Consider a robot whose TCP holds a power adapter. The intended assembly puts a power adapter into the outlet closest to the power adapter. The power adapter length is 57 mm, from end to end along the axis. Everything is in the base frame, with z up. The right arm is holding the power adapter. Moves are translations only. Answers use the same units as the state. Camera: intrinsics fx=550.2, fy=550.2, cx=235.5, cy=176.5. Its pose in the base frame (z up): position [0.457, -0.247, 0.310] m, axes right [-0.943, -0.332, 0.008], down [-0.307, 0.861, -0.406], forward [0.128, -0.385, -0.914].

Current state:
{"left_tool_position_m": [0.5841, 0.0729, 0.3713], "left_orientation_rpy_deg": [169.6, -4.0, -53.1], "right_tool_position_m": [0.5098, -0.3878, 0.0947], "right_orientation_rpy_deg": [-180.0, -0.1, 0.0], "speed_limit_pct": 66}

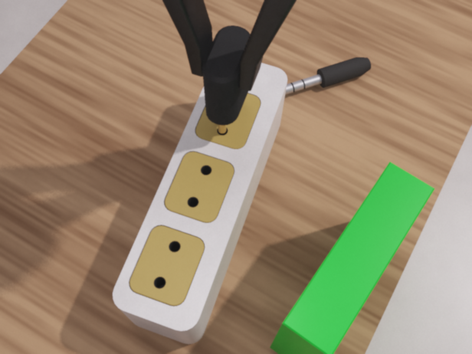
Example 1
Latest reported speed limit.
66%

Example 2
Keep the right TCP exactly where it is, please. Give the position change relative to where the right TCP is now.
[0.0000, 0.0000, 0.0000]

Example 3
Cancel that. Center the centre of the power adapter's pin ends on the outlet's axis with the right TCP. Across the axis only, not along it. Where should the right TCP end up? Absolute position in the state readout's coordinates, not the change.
[0.5098, -0.3882, 0.0947]
